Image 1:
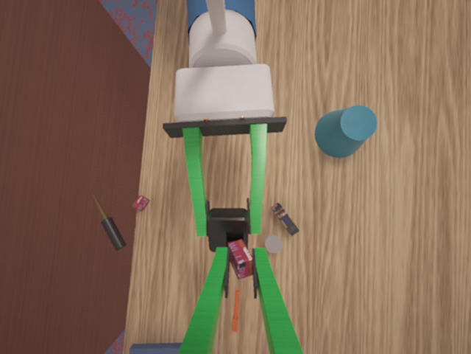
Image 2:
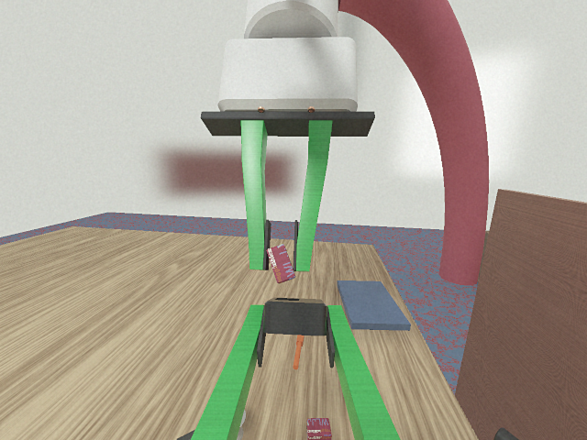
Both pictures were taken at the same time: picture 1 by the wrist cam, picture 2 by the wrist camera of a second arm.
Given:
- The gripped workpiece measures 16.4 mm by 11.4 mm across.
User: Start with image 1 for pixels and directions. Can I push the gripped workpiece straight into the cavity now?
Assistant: Not yet. Swing the gripped workpiece's rear end 22° left and 2° farther from the camera, pivoting on its leading end. Shift the gripped workpiece 2.1 mm farther from the camera. Then slide it straight in.
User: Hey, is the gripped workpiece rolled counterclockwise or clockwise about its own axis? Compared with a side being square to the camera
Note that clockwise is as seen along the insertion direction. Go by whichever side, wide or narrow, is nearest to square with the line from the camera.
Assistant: Clockwise
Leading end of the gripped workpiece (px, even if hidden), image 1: (235, 248)
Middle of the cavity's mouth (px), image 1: (234, 241)
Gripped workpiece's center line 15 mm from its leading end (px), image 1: (242, 262)
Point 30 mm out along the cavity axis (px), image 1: (233, 270)
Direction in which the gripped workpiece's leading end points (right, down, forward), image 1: [-0.35, -0.36, 0.87]
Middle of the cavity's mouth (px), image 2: (287, 299)
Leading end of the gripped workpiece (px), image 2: (287, 280)
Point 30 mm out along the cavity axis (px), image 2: (289, 250)
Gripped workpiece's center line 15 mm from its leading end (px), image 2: (279, 258)
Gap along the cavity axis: 11.1 mm
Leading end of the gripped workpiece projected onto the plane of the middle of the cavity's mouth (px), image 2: (286, 299)
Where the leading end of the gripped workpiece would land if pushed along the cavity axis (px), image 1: (235, 239)
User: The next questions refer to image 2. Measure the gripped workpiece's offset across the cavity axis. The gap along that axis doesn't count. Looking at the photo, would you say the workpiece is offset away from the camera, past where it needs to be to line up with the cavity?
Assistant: No
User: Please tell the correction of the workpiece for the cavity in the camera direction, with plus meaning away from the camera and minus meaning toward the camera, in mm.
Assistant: +2.1 mm
